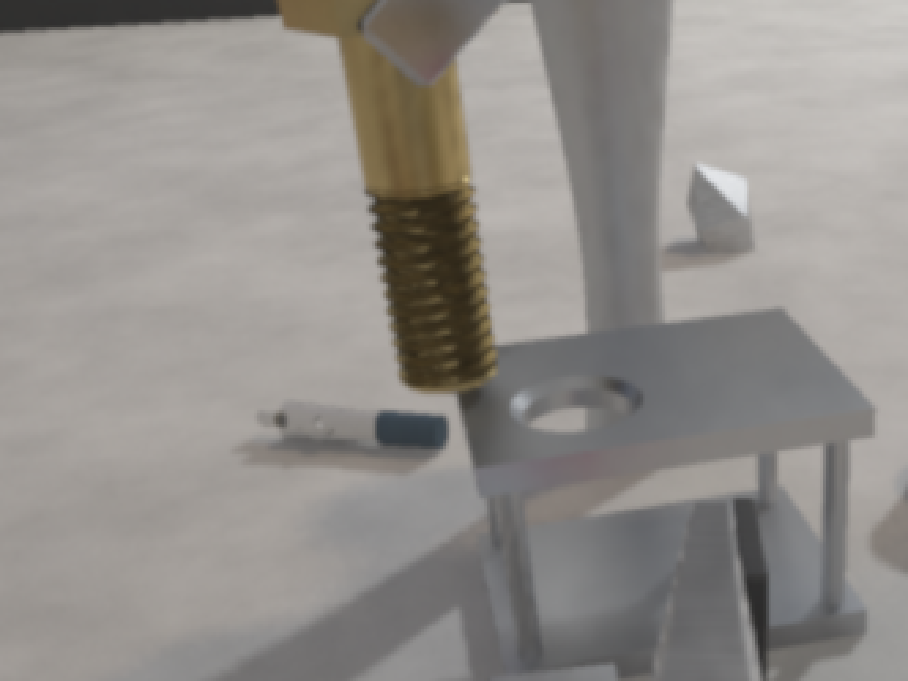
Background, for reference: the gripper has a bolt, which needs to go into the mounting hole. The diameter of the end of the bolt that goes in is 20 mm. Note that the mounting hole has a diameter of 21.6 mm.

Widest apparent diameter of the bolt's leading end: 93 px
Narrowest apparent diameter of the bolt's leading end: 35 px
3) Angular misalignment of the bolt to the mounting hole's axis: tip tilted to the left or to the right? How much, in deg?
0.0 degrees
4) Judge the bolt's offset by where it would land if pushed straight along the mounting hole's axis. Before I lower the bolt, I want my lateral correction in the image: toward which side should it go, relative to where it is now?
The right.
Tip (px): (449, 375)
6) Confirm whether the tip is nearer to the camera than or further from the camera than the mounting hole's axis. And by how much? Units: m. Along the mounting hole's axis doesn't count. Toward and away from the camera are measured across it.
0.013 m further
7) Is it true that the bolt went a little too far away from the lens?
Yes
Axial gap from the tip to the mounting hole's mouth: 0.003 m
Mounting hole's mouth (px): (576, 402)
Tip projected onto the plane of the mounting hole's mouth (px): (451, 389)
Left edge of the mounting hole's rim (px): (520, 408)
